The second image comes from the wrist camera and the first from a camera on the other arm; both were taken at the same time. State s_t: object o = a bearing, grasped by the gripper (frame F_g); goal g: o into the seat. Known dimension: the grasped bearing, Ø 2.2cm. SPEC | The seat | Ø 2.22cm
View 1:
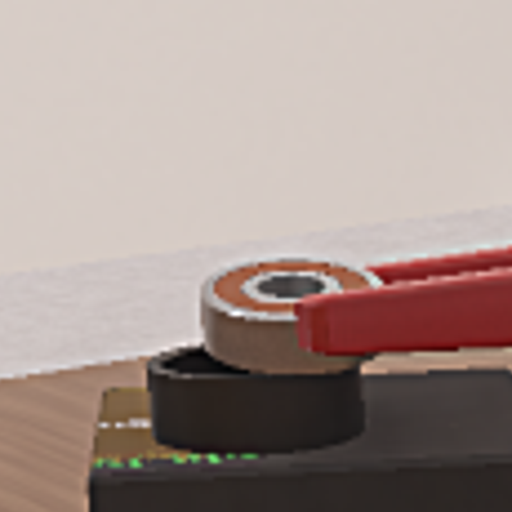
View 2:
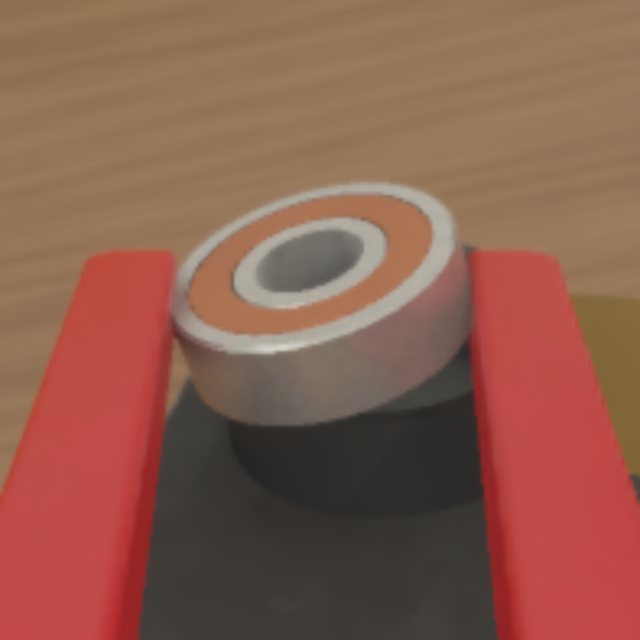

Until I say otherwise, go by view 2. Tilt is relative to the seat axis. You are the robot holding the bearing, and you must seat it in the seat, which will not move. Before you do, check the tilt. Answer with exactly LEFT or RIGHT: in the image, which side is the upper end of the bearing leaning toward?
LEFT

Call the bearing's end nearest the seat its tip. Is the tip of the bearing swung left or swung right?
It's swung right.

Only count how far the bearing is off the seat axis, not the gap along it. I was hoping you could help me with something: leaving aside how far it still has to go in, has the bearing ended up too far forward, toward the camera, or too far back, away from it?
forward

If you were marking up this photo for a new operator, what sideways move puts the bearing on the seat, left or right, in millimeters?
Right, 3.8 mm
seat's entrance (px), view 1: [251, 357]
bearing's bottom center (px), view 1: [294, 339]
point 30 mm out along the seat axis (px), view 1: [227, 111]
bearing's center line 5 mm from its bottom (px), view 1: [291, 299]
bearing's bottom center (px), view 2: [333, 334]
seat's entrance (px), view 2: [382, 323]
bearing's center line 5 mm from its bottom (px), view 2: [315, 279]
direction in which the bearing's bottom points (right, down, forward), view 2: [0.27, 0.83, 0.49]
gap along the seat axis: 0.0023 m
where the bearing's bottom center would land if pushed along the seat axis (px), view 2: [336, 359]
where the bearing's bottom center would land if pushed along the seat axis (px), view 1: [296, 358]
